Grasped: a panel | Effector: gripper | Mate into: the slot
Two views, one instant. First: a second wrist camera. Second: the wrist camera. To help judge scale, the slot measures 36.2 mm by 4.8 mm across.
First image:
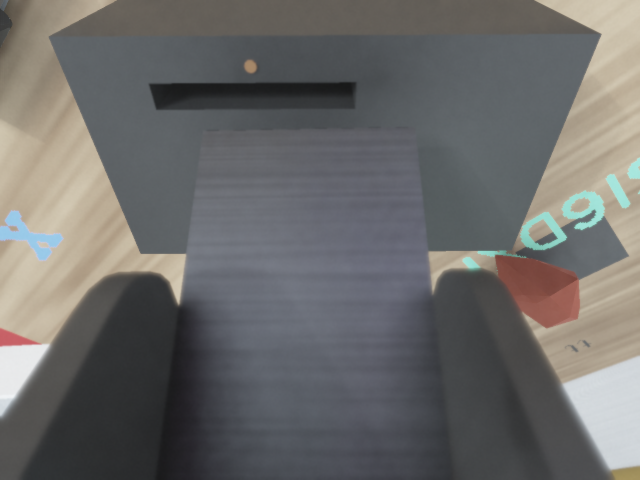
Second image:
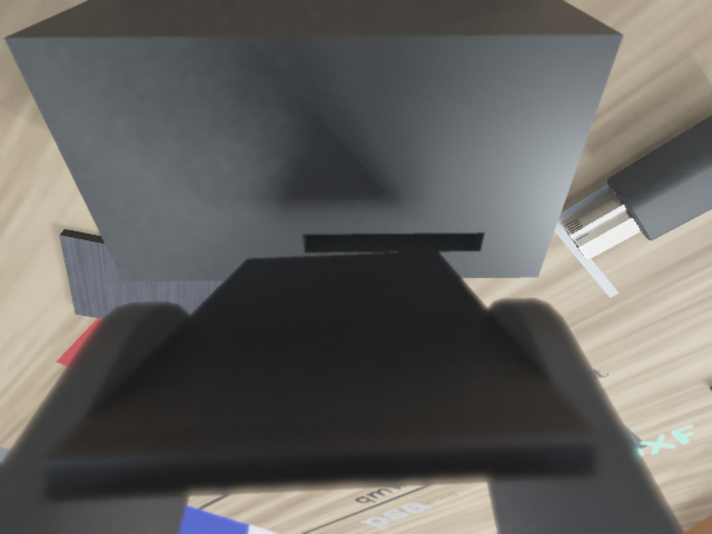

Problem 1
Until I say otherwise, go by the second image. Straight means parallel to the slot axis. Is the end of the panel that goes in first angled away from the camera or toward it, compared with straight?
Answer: away
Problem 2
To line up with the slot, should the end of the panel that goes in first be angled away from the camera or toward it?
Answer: toward
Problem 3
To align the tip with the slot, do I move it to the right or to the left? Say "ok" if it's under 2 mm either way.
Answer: Right
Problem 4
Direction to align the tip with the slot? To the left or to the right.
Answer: Right
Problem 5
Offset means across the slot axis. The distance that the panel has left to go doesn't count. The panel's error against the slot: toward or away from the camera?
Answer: Toward
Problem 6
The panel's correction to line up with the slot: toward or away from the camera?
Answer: Away
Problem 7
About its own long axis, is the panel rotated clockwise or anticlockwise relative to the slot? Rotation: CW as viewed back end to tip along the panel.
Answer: Anticlockwise
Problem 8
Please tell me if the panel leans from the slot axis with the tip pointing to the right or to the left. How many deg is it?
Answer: Left, 2°
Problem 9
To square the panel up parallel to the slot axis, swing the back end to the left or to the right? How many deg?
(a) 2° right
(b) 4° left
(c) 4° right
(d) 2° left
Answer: d
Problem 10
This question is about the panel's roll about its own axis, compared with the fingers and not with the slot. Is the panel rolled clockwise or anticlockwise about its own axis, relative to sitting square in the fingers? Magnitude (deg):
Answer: Anticlockwise, 2°
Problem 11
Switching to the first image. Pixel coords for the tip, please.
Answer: (309, 133)
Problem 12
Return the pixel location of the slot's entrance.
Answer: (254, 96)
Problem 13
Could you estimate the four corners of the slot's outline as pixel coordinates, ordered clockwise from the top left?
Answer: (148, 83), (356, 82), (355, 108), (156, 110)
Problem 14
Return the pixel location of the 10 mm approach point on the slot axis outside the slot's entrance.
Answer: (246, 120)
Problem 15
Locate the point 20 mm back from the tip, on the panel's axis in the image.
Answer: (307, 246)
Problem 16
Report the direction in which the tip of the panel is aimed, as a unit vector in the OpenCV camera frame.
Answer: [0.00, -0.93, 0.38]
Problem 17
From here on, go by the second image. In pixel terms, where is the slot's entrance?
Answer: (393, 243)
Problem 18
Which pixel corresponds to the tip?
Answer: (343, 262)
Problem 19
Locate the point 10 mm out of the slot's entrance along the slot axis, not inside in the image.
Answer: (396, 276)
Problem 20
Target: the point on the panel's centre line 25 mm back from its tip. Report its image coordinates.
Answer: (338, 309)
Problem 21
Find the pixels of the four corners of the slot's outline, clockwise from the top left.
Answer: (302, 234), (484, 232), (480, 251), (304, 253)
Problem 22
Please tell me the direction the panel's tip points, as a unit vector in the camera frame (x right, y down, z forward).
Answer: [-0.02, -0.24, 0.97]
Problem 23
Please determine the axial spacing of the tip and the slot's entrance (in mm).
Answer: 9.0 mm
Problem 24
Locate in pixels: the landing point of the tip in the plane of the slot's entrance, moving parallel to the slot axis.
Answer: (344, 232)
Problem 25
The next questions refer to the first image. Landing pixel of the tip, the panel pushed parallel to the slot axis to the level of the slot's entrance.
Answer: (310, 111)
